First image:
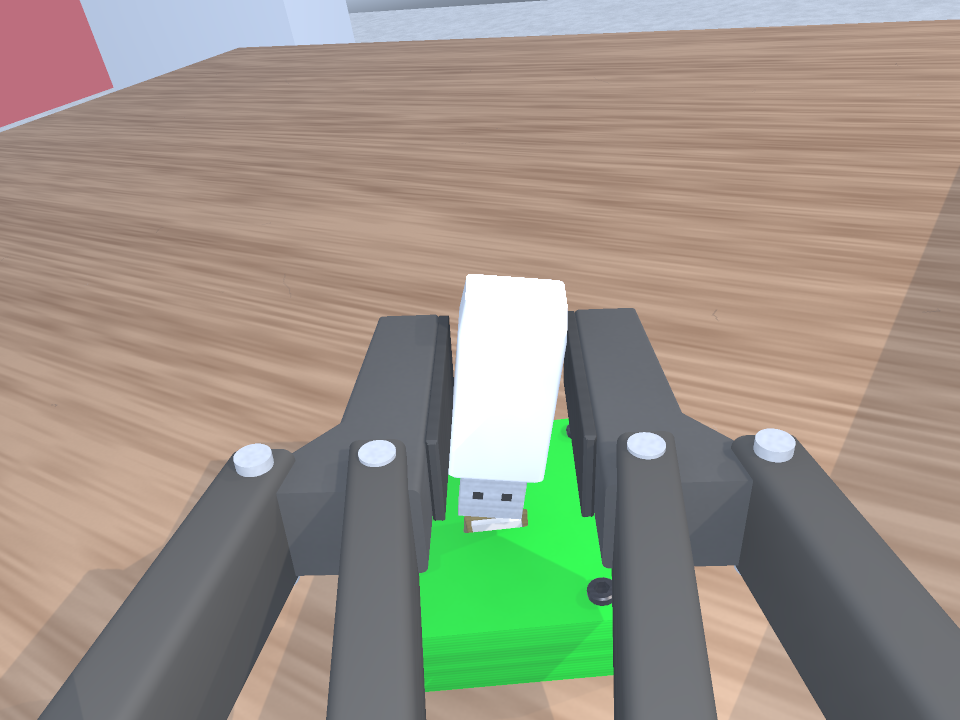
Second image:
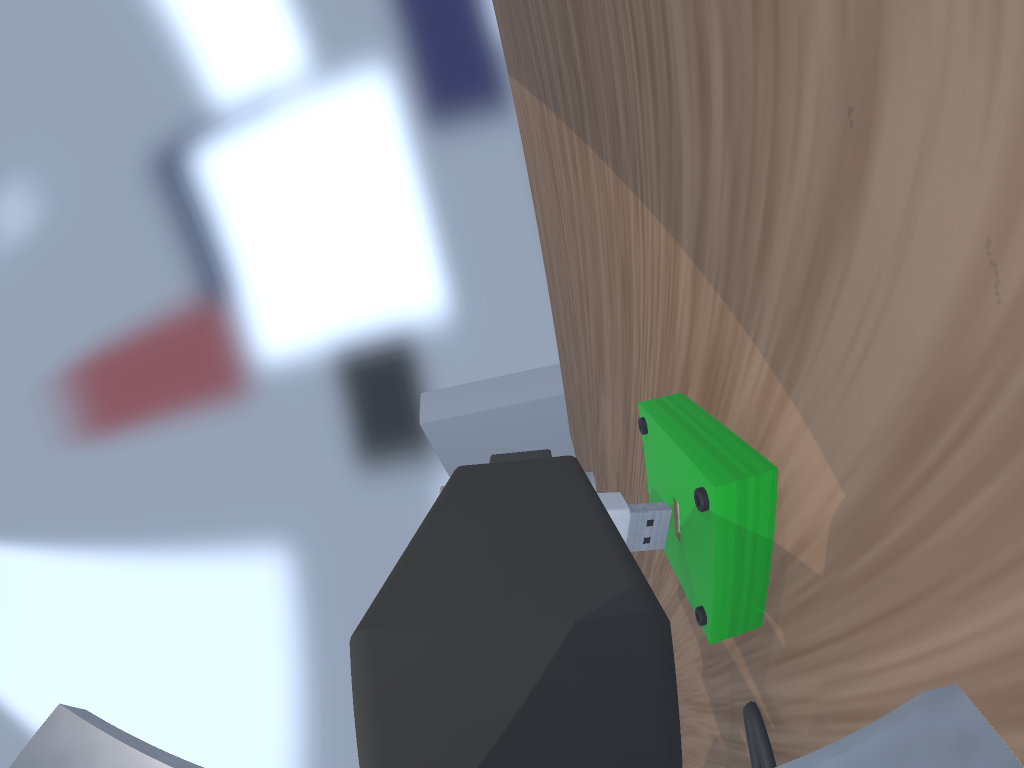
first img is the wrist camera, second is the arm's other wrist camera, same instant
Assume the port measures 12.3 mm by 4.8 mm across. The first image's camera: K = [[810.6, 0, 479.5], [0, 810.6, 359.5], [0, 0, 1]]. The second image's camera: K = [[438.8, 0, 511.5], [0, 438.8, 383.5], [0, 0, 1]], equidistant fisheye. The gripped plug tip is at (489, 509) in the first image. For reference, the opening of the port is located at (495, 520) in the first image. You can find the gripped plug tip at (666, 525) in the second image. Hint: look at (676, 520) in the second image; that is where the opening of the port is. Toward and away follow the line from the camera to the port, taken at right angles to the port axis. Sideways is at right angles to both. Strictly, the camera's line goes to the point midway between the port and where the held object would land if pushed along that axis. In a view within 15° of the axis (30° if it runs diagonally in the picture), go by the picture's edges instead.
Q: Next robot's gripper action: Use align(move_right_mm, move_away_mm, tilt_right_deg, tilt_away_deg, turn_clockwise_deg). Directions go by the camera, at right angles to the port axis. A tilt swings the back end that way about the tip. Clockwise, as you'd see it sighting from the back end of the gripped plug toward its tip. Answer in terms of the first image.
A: align(0.7, 0.0, -13, 5, 0)

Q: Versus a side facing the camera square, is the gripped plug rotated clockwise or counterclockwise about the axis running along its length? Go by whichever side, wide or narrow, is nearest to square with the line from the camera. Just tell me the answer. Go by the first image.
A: Counterclockwise
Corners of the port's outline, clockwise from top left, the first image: (464, 515), (527, 508), (528, 526), (463, 533)
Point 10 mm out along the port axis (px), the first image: (487, 481)
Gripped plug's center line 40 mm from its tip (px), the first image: (510, 334)
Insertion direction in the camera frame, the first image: [0.16, 0.84, 0.52]
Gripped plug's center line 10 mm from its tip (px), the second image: (629, 528)
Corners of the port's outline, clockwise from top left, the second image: (672, 496), (678, 505), (680, 543), (675, 534)
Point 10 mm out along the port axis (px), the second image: (640, 529)
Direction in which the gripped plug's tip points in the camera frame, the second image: [1.00, 0.01, 0.05]
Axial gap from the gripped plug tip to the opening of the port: 3.1 mm
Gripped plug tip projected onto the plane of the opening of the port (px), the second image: (677, 522)
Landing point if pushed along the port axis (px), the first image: (492, 521)
